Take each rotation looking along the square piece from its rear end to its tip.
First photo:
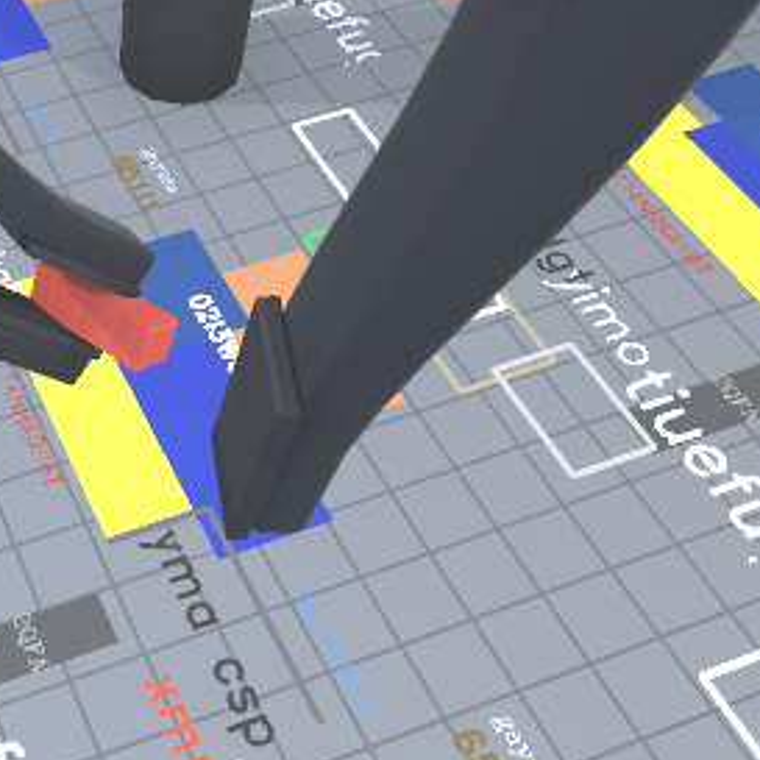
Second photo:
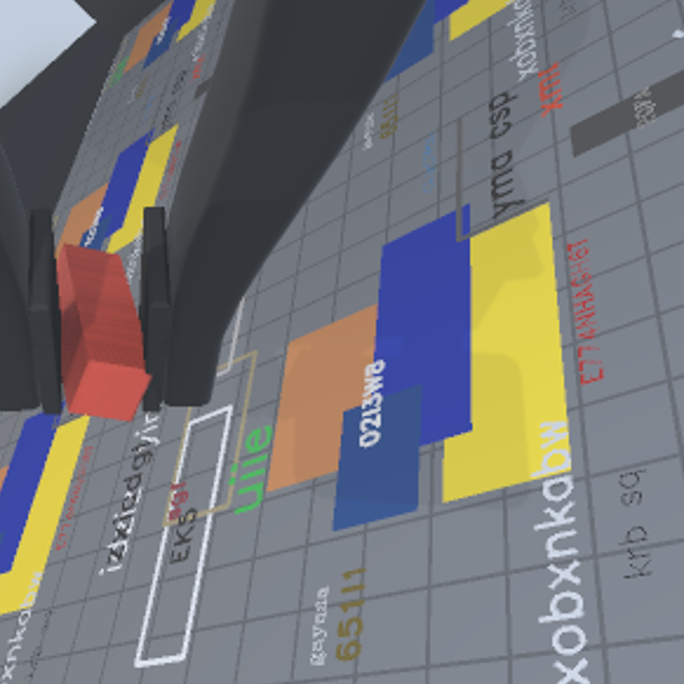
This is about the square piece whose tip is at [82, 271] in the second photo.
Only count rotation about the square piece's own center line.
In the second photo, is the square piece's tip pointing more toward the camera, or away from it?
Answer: Away
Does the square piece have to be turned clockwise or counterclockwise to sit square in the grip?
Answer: Counterclockwise
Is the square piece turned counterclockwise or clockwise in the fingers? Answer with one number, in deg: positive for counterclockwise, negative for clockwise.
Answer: -19
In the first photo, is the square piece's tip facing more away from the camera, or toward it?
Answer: Toward
